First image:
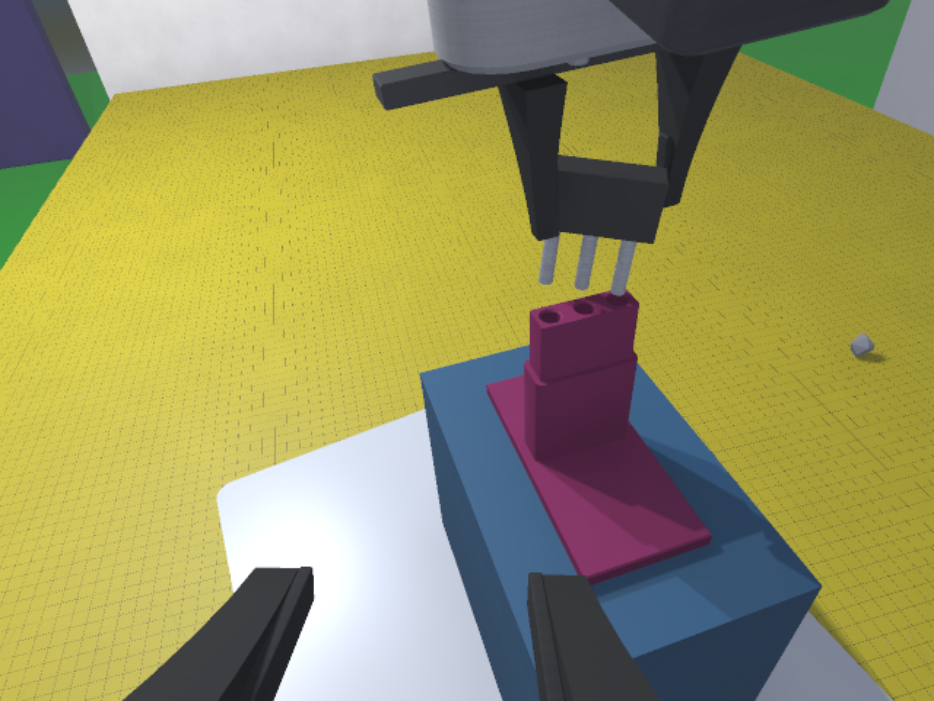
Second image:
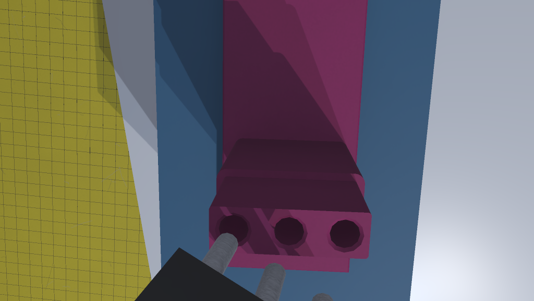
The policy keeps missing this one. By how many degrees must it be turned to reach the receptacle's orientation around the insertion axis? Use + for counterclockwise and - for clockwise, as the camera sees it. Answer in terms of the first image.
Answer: 29°

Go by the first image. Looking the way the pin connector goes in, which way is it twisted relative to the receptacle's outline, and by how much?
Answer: Clockwise, 29°

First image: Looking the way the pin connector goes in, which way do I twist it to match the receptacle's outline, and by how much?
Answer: Counterclockwise, 29°

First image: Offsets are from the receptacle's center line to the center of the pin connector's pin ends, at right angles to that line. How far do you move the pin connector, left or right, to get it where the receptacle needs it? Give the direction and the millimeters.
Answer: 1.6 mm right

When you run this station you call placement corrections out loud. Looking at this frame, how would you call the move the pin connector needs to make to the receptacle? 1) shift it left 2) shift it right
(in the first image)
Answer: 2

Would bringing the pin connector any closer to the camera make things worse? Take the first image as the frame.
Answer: No

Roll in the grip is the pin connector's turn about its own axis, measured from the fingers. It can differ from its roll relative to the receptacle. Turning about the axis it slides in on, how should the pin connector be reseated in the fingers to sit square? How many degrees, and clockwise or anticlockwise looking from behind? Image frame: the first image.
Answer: 29 degrees anticlockwise

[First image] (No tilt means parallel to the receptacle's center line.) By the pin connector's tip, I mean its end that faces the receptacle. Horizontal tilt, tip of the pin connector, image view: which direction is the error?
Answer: Left

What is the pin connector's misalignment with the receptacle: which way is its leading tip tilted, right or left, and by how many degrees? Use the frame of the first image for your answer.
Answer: Left, 6 degrees

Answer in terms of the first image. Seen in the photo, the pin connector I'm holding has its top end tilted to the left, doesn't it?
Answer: No

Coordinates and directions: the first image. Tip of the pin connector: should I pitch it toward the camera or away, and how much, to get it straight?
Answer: Away, 3°

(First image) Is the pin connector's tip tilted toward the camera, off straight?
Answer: Yes.

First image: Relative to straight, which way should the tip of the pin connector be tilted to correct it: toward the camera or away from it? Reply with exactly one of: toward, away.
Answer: away
